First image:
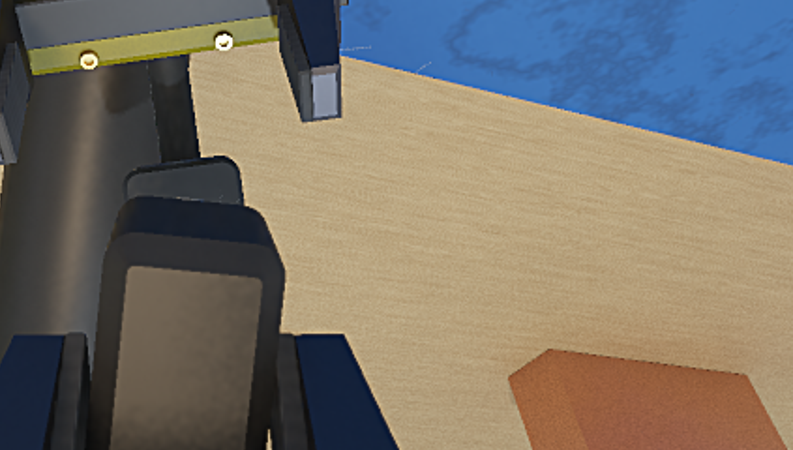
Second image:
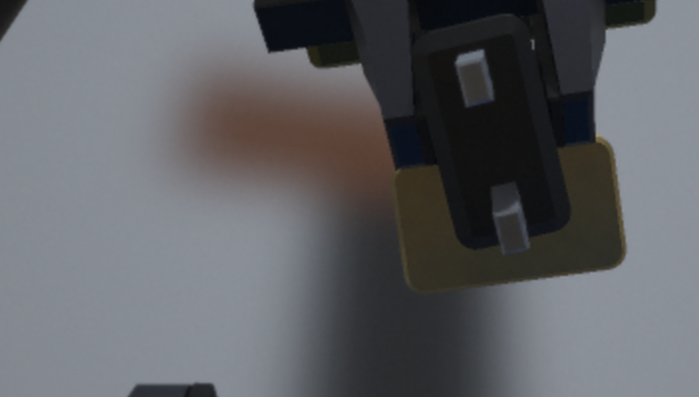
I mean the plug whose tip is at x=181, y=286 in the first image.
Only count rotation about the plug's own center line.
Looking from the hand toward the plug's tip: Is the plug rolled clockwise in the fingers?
Yes
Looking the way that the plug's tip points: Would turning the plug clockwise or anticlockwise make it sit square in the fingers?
Anticlockwise
